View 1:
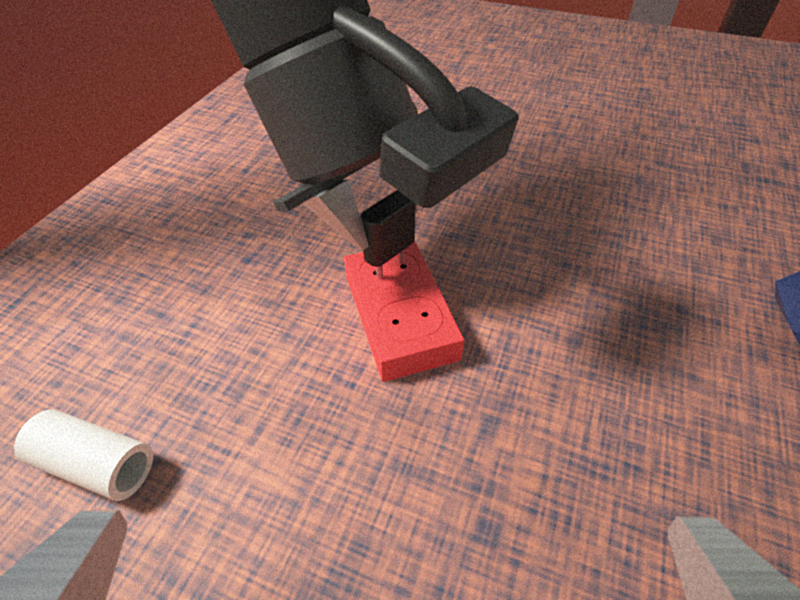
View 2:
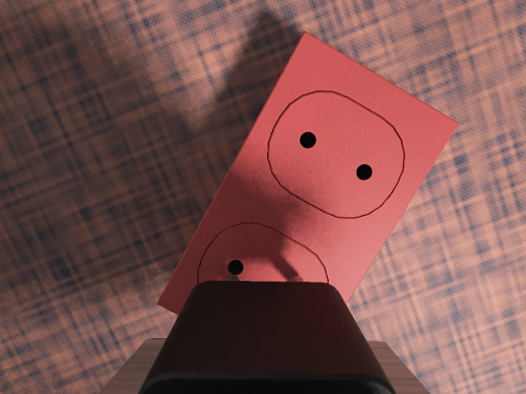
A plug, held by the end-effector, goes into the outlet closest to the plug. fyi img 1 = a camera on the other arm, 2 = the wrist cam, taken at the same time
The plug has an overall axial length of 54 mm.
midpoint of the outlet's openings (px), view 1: (389, 269)
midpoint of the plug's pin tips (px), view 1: (390, 268)
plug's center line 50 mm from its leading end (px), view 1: (388, 210)
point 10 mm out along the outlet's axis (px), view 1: (389, 258)
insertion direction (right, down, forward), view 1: [0.01, 0.65, 0.76]
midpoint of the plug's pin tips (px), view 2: (264, 281)
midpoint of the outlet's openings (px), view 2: (263, 282)
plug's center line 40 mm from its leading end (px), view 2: (266, 364)
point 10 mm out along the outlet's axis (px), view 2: (263, 296)
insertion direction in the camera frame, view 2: [-0.01, -0.14, 0.99]
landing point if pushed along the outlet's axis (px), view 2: (264, 279)
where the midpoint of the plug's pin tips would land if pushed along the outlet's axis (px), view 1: (390, 270)
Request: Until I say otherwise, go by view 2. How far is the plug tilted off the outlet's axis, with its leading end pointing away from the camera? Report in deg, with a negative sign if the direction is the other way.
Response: 1
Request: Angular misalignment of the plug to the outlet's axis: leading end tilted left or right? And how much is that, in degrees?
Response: 0 degrees
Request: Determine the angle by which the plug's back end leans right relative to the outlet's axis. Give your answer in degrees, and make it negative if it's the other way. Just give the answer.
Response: 0
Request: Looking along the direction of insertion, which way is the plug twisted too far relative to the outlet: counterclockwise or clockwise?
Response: counterclockwise
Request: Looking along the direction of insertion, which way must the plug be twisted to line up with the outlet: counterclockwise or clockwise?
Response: clockwise
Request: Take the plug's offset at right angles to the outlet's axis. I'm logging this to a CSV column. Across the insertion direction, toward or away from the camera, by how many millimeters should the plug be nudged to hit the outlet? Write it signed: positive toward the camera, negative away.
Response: -1
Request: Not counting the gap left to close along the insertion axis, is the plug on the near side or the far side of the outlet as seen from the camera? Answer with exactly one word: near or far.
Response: near
